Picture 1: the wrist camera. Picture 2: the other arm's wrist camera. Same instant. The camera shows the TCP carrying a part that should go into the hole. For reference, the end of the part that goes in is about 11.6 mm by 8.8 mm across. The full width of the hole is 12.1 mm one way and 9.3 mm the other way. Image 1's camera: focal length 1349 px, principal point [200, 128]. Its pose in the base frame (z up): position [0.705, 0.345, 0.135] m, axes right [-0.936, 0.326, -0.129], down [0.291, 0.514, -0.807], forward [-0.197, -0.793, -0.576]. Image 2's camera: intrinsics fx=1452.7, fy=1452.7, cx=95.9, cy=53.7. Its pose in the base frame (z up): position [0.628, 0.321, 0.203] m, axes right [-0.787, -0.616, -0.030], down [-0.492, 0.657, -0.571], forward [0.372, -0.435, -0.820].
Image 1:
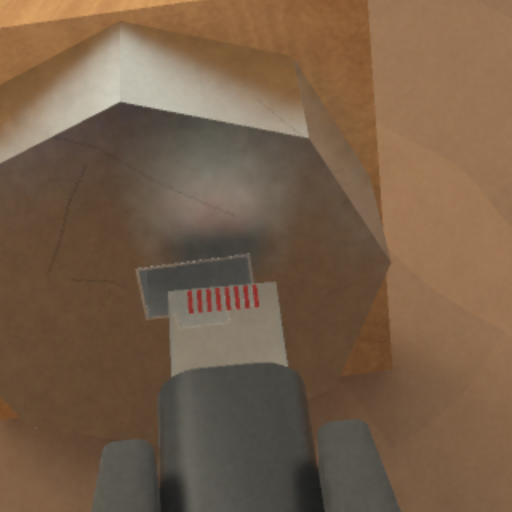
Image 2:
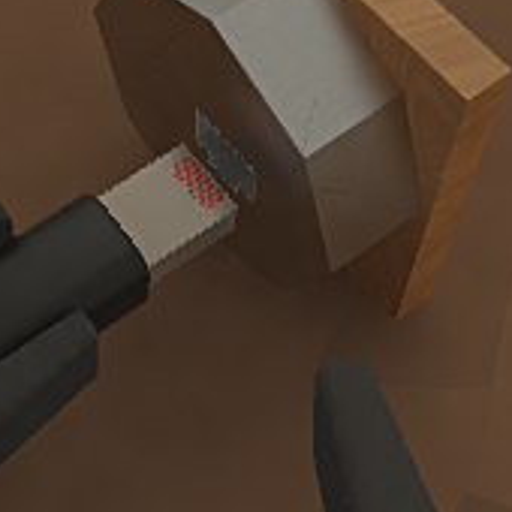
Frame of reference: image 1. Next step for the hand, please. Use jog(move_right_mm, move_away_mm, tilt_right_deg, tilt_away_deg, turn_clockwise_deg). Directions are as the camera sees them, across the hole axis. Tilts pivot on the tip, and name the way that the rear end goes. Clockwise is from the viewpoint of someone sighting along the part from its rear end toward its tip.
jog(-2.8, 1.1, 0, 0, -3)
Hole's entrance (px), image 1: [197, 287]
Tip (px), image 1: [223, 307]
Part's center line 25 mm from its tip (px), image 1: [240, 490]
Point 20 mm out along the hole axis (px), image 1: [206, 421]
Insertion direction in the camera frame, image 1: [-0.05, -0.58, 0.82]
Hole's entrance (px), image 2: [224, 155]
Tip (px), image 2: [209, 185]
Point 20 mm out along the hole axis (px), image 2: [104, 233]
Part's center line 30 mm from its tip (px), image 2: [22, 308]
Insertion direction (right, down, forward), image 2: [0.81, -0.49, 0.31]
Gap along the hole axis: 5 mm
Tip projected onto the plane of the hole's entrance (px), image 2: [238, 166]
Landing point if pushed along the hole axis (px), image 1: [221, 277]
